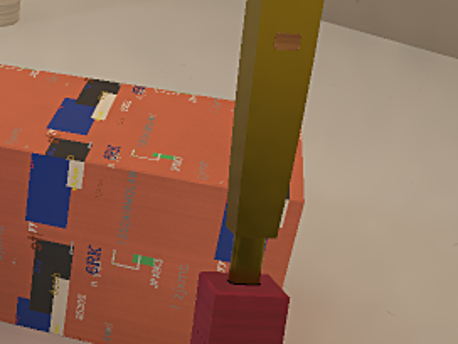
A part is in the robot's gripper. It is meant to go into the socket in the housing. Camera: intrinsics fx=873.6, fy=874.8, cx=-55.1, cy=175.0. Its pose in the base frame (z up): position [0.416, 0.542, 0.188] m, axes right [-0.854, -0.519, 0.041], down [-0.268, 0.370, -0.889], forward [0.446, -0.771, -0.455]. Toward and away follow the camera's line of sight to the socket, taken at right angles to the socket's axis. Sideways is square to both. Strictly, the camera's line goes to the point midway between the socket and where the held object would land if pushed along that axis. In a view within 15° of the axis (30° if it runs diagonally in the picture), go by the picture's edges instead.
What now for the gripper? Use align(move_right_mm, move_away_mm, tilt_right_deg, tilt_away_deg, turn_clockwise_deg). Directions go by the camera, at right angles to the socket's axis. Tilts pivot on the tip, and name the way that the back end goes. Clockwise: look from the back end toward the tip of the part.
align(0.0, 0.0, 0, 0, 0)

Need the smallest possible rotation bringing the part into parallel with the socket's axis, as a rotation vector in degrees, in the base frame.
[0, 0, 0]

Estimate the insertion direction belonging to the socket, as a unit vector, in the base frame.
[-0.10, 0.18, -0.98]

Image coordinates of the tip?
[243, 281]

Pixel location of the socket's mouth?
[243, 282]

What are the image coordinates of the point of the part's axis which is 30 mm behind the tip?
[275, 60]

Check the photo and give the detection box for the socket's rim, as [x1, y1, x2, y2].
[227, 278, 260, 285]

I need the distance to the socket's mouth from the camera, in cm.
12.6 cm

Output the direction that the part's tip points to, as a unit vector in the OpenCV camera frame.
[-0.04, 0.96, 0.26]

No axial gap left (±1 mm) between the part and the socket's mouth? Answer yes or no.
yes

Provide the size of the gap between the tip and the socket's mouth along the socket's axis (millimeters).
0.2 mm

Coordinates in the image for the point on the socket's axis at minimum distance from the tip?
[243, 281]

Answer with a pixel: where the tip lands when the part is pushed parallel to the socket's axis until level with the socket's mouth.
[243, 282]

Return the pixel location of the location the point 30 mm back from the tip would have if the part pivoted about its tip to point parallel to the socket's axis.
[275, 60]
